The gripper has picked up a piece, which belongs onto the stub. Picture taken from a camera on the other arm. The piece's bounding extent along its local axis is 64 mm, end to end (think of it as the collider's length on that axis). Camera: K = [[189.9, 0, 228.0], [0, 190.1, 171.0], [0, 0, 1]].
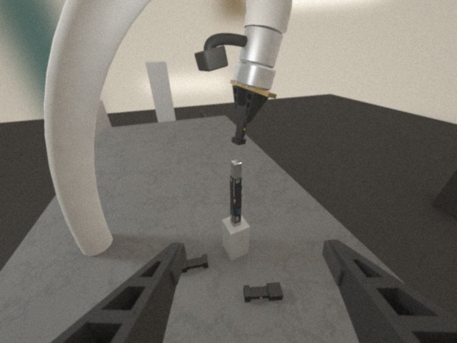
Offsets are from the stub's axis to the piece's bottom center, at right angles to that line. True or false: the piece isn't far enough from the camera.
False

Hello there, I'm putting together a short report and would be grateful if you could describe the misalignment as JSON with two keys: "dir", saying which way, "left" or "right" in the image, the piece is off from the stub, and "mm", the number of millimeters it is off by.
{"dir": "right", "mm": 3.4}

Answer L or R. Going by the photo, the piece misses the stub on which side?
R

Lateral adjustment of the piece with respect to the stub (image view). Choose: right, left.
Left

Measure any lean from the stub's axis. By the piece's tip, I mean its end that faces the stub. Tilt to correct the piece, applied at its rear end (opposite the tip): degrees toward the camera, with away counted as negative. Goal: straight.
6°

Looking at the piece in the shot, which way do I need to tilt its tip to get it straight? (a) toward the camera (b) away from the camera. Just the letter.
b

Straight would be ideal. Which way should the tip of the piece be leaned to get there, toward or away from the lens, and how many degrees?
Away from the lens, 6°

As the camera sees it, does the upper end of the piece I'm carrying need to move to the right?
No

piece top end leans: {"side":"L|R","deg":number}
{"side":"R","deg":10}

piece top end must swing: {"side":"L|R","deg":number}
{"side":"L","deg":10}
